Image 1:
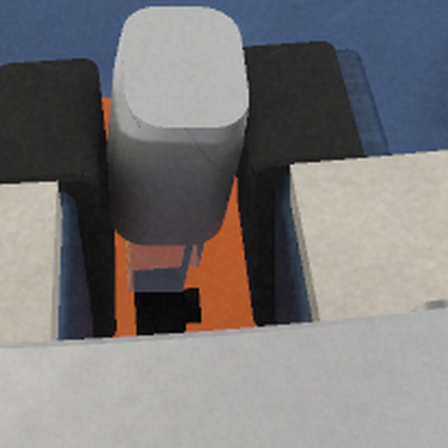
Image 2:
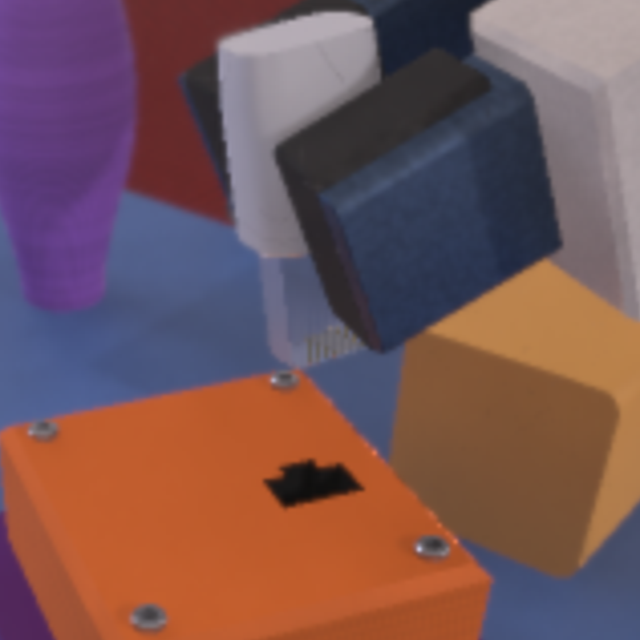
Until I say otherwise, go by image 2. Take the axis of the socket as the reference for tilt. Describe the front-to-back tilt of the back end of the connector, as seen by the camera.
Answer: Leaning away from the camera
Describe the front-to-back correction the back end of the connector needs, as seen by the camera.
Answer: Leaning toward the camera
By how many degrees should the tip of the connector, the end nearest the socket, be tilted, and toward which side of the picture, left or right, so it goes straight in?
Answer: 10° to the left
